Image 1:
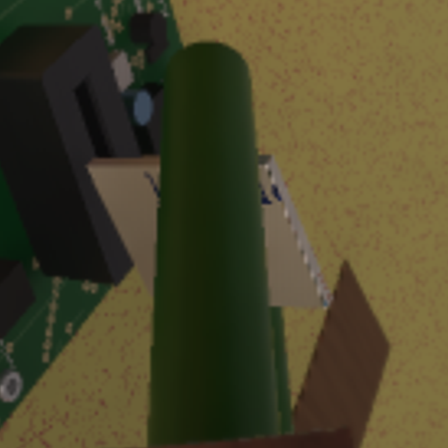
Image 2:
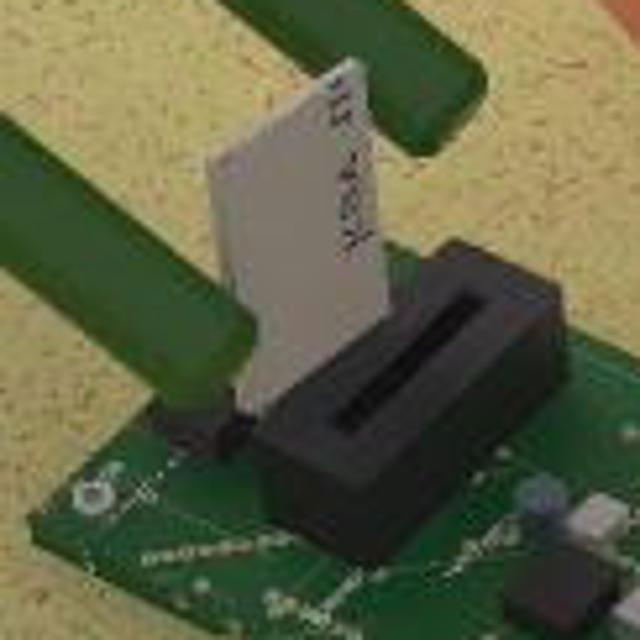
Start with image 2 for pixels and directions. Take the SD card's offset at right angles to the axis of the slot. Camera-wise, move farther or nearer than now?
Farther
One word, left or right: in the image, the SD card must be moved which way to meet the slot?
right
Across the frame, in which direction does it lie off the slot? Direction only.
left
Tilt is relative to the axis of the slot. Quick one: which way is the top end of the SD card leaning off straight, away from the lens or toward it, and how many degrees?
Away from the lens, 10°
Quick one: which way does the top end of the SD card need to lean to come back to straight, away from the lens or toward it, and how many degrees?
Toward the lens, 10°
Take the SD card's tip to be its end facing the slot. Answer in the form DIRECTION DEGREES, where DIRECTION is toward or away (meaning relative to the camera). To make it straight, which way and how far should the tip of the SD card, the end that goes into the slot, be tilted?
away 10
